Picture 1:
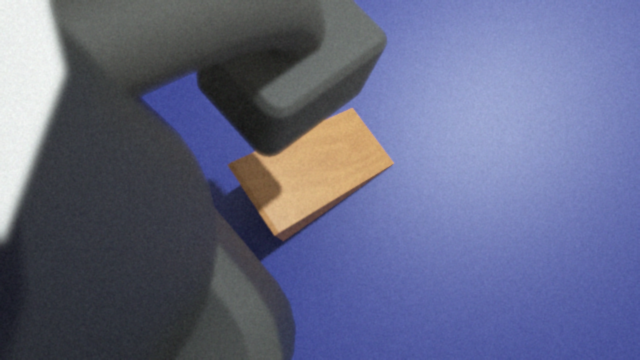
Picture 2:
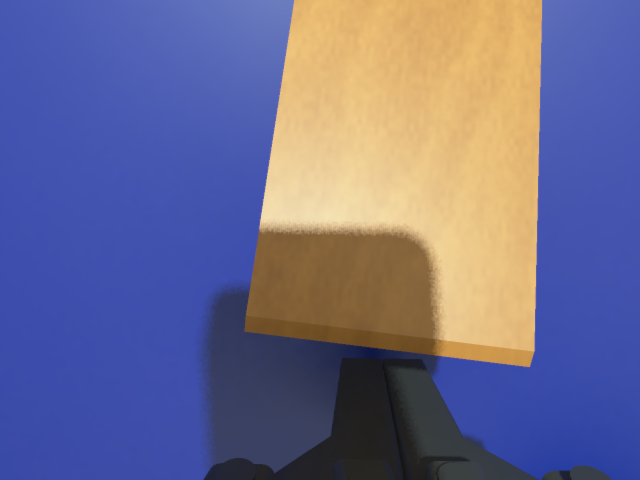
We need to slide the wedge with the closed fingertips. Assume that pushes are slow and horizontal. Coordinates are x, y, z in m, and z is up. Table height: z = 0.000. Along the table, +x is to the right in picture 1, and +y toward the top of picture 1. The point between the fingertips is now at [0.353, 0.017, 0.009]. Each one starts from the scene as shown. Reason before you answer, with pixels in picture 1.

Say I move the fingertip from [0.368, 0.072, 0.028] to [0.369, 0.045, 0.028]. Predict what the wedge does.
Center of mass: [302, 178]
Path: [245, 120] to [243, 184]
Looking along the push, its line passes 0.022 m right of the center of mass.
Pushing on the right turns it counterclockwise.
Answer: It slides, and turns counterclockwise by about 35° (seen from above).

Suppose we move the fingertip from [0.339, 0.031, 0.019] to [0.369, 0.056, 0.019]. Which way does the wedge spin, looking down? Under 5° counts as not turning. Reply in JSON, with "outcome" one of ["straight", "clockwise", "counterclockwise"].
Center of mass: [302, 178]
Path: [174, 223] to [250, 162]
Looking along the push, its line passes 0.018 m left of the center of mass.
Pushing on the left turns it clockwise.
Answer: {"outcome": "clockwise"}

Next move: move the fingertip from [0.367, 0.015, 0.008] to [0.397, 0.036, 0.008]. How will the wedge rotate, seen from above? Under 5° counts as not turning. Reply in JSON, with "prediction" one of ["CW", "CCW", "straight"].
Center of mass: [302, 178]
Path: [244, 263] to [316, 214]
Looking along the push, its line passes 0.016 m right of the center of mass.
Pushing on the right turns it counterclockwise.
Answer: {"prediction": "CCW"}

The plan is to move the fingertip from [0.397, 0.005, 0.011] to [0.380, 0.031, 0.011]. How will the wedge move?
Center of mass: [302, 178]
Path: [317, 286] to [275, 225]
Looking along the push, its line passes 0.020 m left of the center of mass.
Pushing on the left turns it clockwise.
Answer: It slides, and turns clockwise by about 35° (seen from above).
